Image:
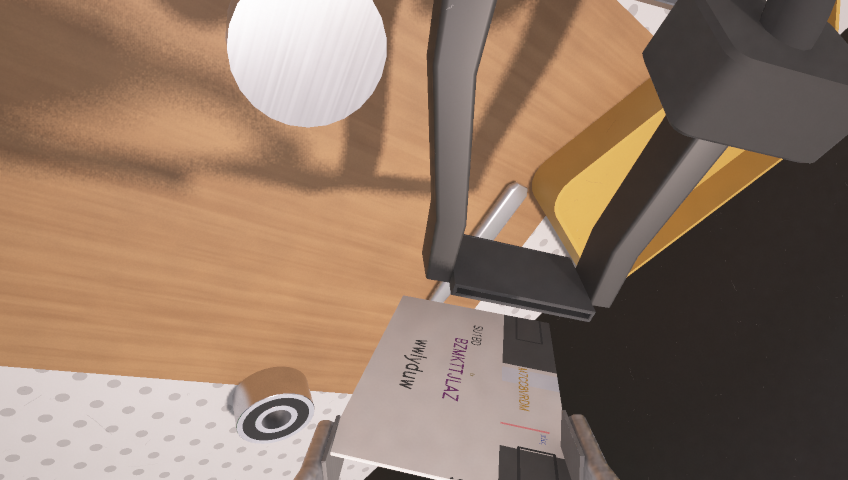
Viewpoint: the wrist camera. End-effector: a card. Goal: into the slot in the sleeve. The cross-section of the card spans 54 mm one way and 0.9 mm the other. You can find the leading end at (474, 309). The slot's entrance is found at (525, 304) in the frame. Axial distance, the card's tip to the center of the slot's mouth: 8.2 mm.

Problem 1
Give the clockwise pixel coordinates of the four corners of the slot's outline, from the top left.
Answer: (458, 288), (590, 314), (588, 319), (455, 293)
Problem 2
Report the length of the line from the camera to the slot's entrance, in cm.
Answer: 20.5 cm
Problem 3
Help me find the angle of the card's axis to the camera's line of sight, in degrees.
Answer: 24.8°
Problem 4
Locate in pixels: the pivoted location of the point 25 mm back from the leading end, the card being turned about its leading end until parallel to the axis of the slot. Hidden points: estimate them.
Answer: (484, 361)
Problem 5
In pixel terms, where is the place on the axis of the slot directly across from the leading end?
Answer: (529, 318)
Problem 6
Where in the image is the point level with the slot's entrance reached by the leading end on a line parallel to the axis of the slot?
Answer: (472, 295)
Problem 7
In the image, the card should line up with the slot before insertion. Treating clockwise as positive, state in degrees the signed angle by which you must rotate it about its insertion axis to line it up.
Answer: +9.8°
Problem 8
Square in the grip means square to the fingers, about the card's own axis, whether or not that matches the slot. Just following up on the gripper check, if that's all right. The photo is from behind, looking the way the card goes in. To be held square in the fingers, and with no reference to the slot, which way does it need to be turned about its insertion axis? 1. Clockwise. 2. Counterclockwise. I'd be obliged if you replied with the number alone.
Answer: 2
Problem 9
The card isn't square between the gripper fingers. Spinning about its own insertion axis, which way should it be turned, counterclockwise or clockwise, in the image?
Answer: counterclockwise
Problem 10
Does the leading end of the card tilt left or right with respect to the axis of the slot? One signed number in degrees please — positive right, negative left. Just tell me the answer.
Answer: 6.9
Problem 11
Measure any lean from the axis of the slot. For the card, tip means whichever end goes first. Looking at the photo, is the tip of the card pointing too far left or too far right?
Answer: It's pointing too far right.
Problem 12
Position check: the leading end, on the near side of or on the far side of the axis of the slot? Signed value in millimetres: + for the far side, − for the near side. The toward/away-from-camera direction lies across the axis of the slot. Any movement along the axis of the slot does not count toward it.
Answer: -11
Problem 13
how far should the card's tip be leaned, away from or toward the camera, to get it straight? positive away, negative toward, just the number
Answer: -19.9°
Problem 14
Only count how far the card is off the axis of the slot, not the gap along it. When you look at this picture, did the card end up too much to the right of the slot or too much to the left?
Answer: left
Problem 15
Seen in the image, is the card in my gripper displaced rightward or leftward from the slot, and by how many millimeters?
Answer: Leftward, 19 mm
